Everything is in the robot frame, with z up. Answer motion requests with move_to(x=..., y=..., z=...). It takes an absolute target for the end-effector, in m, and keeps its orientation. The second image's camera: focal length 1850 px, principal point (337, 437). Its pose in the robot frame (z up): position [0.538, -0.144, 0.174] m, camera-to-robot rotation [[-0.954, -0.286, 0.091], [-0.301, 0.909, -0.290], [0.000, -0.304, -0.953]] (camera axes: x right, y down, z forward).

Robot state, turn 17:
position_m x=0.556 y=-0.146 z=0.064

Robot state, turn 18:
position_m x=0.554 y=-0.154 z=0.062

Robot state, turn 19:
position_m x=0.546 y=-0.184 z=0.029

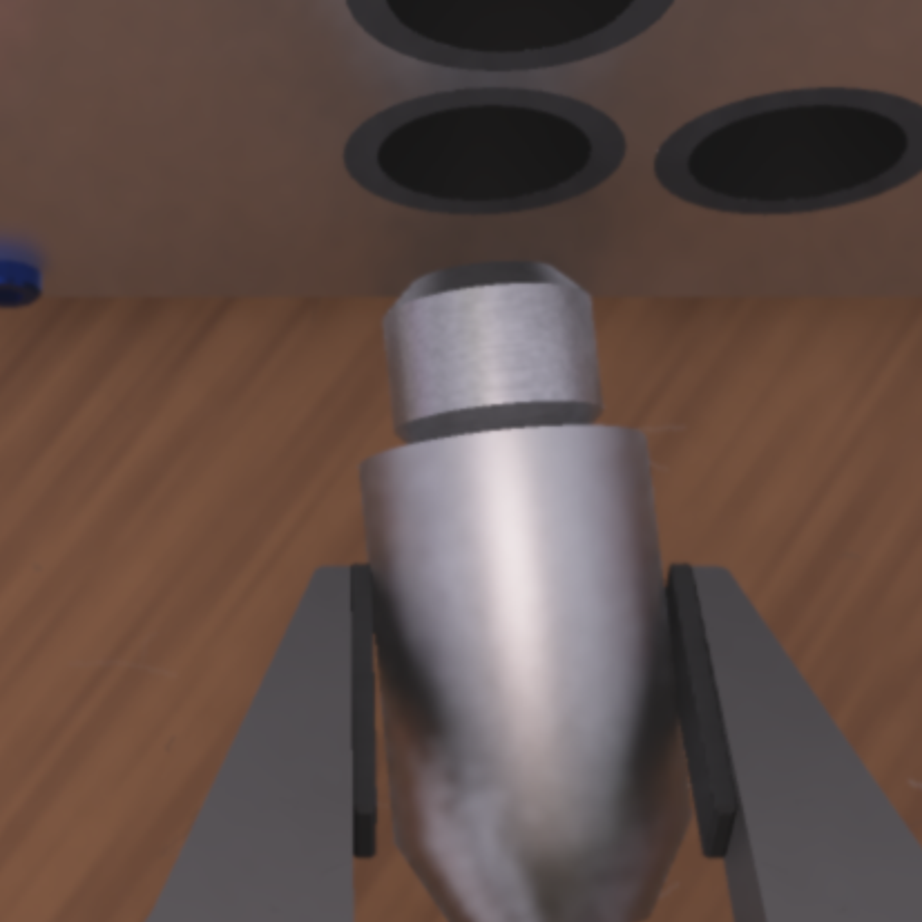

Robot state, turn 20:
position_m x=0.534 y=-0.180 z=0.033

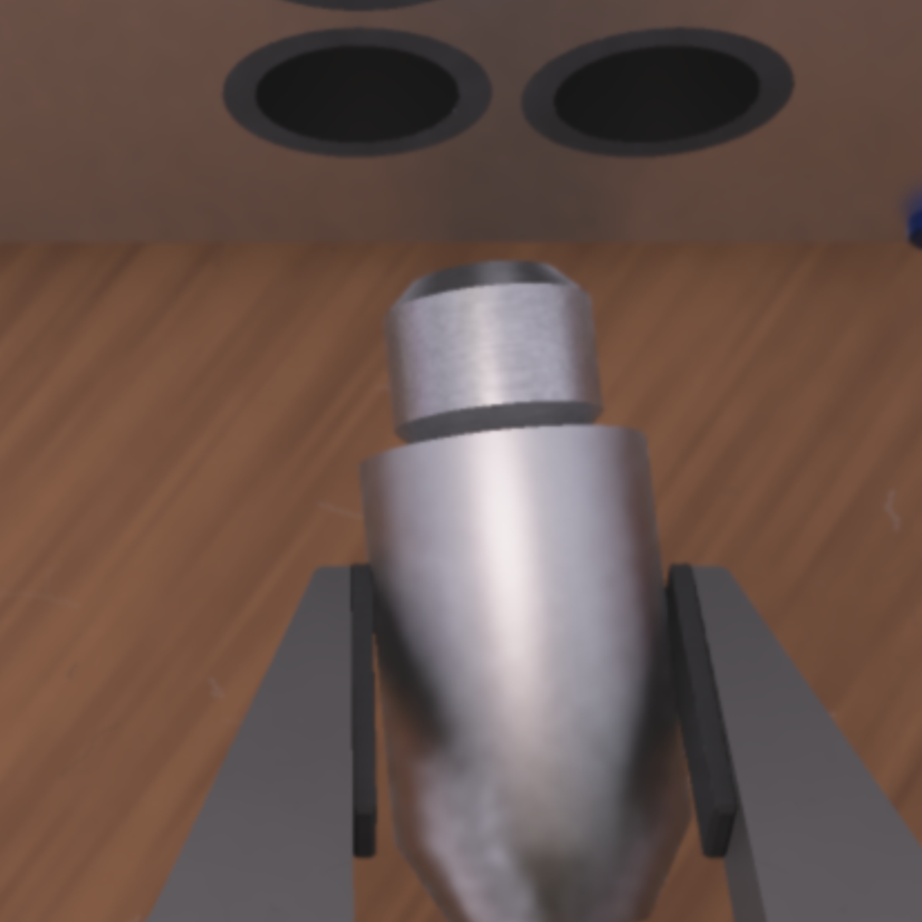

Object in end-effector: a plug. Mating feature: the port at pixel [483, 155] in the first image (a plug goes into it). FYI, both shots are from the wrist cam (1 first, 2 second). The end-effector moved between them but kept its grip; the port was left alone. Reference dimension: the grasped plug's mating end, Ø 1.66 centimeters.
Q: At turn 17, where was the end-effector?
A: x=0.556 y=-0.146 z=0.064

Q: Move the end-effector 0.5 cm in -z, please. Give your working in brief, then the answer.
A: Now at x=0.534 y=-0.180 z=0.033
Move by x=0.000 y=0.000 z=-0.005
x: 0.534 + 0.000 = 0.534
y: -0.180 + 0.000 = -0.180
z: 0.033 - 0.005 = 0.028
Answer: move_to(x=0.534, y=-0.180, z=0.028)
